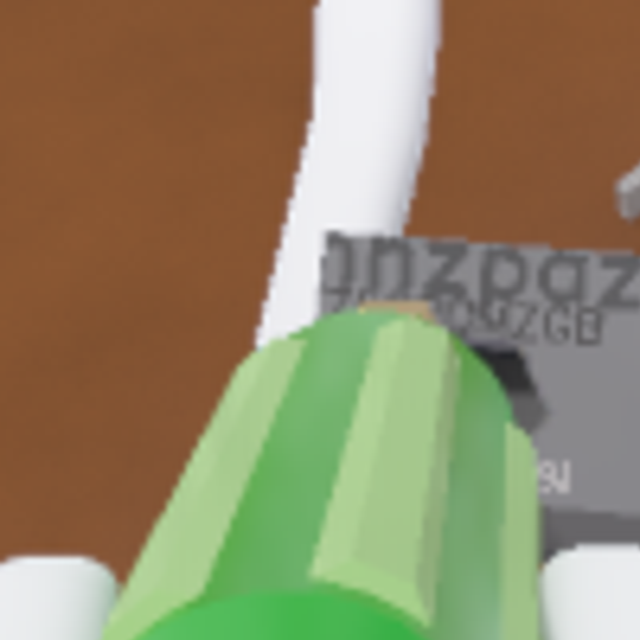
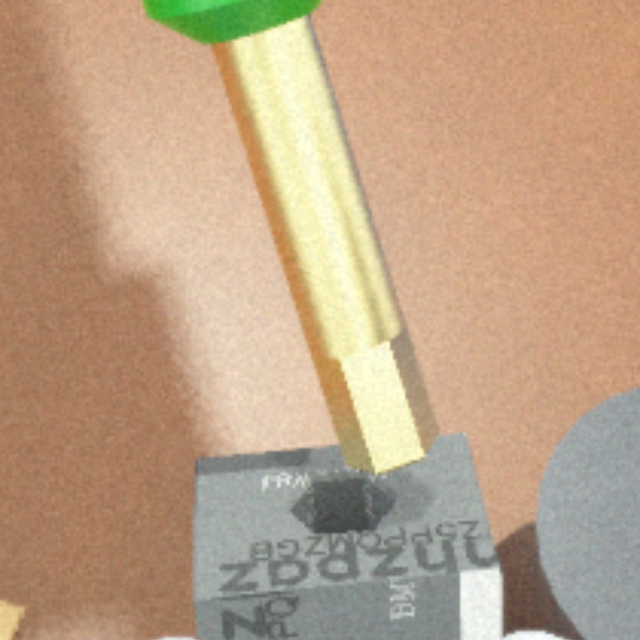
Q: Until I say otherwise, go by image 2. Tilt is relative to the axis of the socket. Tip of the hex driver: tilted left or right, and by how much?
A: Right by 14°

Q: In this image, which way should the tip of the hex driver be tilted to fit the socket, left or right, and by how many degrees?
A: Left, 14 degrees

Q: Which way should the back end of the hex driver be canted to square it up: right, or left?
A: It should be canted right.

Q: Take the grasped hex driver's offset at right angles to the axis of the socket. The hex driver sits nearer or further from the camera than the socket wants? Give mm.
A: Nearer, 2.0 mm.

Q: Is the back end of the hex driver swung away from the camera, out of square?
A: Yes

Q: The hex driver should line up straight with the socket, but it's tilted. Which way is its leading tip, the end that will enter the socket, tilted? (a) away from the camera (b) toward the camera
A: b

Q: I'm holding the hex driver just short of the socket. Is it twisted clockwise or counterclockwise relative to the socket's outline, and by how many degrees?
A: Counterclockwise, 5 degrees.

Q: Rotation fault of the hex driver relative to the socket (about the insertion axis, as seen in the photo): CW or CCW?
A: CCW

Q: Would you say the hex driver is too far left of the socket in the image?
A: No

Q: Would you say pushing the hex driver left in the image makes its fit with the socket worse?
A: No

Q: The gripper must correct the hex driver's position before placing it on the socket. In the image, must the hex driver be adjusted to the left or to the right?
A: To the left
